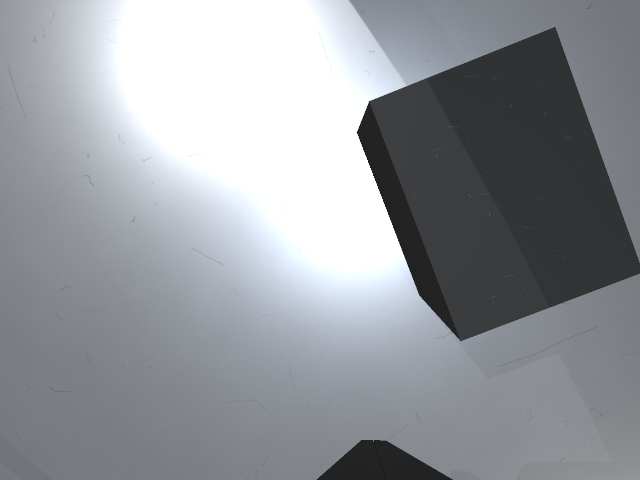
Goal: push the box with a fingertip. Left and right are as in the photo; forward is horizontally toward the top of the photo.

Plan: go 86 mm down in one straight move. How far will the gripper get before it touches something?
All the way
